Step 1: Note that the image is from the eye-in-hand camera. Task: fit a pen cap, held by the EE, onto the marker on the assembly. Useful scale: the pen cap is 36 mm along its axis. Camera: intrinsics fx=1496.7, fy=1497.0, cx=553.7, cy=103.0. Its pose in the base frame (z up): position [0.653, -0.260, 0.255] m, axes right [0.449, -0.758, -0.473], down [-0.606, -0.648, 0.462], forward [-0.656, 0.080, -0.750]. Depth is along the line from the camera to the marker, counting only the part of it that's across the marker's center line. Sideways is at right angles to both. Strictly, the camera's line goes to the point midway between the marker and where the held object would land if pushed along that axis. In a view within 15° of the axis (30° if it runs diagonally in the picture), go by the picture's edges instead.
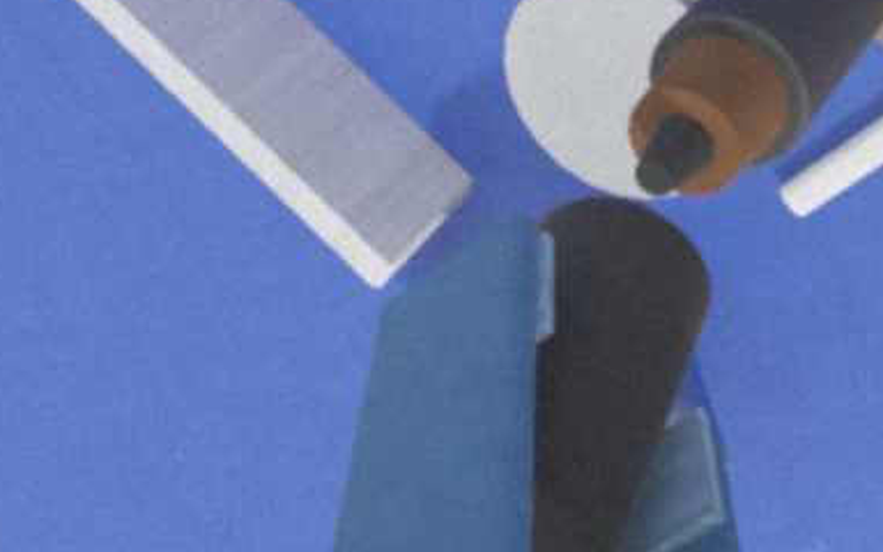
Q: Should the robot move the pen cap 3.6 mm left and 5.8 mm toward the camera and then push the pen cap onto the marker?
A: Not yet. That move goes the wrong way. Tilt the pen cap's back end 8° left and 6° away from the camera, pivoting on its leading end. Shift the pen cap 3.6 mm left and 5.8 mm away from the camera. Then push it straight on.
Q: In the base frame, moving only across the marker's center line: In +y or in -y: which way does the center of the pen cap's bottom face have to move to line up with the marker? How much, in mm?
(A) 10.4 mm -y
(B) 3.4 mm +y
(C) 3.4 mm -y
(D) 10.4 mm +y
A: B
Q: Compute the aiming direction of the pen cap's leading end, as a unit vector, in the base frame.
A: [-0.10, 0.14, -0.98]
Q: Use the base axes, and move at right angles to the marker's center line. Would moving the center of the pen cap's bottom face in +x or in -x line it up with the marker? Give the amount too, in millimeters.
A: -x, 5.9 mm
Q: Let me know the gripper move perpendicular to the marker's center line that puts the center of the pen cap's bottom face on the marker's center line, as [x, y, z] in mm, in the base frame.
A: [-5.9, 3.4, 0.0]
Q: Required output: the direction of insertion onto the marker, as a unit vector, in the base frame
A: [0.00, 0.00, -1.00]
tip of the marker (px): [653, 178]
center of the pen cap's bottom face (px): [617, 276]
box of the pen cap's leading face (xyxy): [527, 195, 712, 353]
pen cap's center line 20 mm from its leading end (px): [552, 413]
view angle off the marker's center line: 41°
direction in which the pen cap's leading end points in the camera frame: [0.31, -0.48, 0.82]
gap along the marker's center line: 21.1 mm
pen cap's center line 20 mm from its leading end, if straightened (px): [514, 404]
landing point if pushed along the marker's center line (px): [705, 168]
